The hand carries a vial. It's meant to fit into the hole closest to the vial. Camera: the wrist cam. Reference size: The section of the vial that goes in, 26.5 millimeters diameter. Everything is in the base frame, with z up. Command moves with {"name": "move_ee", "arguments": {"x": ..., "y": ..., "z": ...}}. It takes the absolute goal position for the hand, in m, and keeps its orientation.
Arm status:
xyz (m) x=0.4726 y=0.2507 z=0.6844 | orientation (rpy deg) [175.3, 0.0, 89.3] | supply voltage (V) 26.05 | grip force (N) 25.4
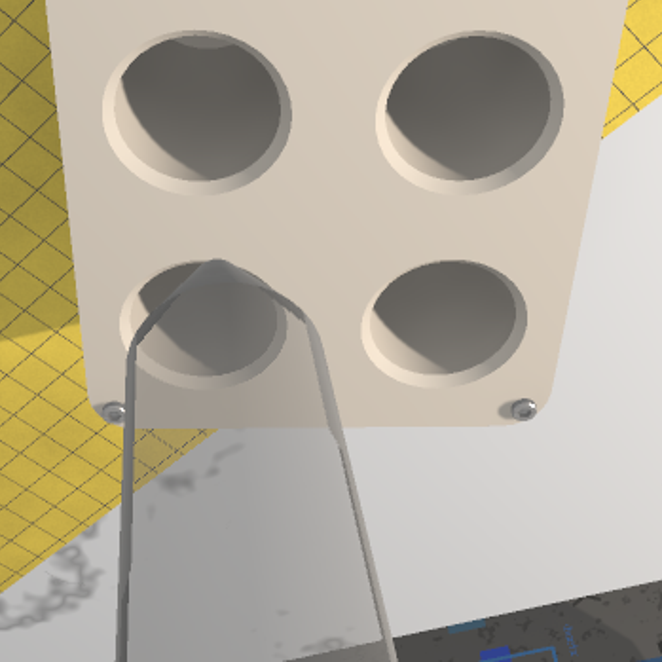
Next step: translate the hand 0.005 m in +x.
{"name": "move_ee", "arguments": {"x": 0.4776, "y": 0.2507, "z": 0.6844}}
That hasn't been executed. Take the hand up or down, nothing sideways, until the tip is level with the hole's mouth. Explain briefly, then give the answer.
Now at x=0.4726 y=0.2507 z=0.6844
Move by x=0.0000 y=0.0000 z=-0.0431
x: 0.4726 + 0.0000 = 0.4726
y: 0.2507 + 0.0000 = 0.2507
z: 0.6844 - 0.0431 = 0.6413
Answer: {"name": "move_ee", "arguments": {"x": 0.4726, "y": 0.2507, "z": 0.6413}}
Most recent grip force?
25.4 N
